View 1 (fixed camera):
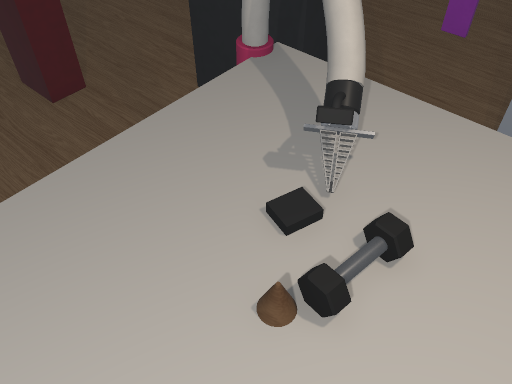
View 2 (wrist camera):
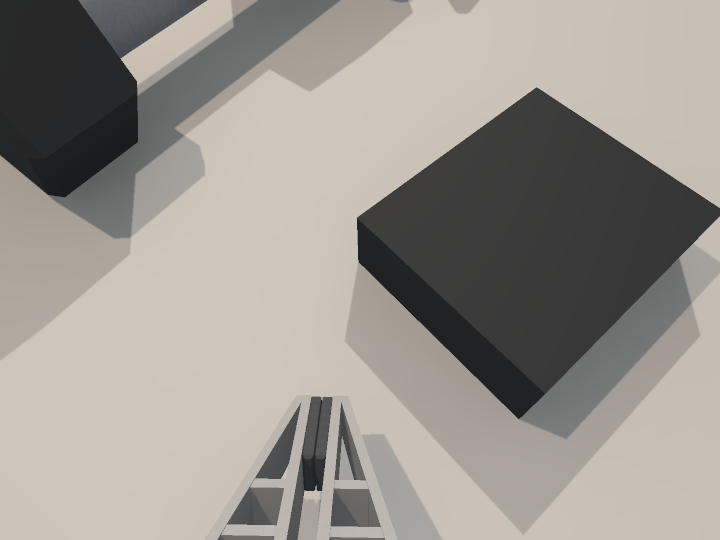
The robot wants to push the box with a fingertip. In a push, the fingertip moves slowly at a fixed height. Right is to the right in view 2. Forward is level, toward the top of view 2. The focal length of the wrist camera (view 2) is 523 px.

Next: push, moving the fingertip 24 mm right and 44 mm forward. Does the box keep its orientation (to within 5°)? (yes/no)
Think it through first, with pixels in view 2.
The push goes from (322, 412) to (422, 237).
In view 2, it goes mostly up.
The center of mass is at (528, 238). Projected to the push's height, it's at (532, 229).
The push's line passes left of the center of mass.
Pushing up, left of the center of mass, turns it clockwise.
Answer: no
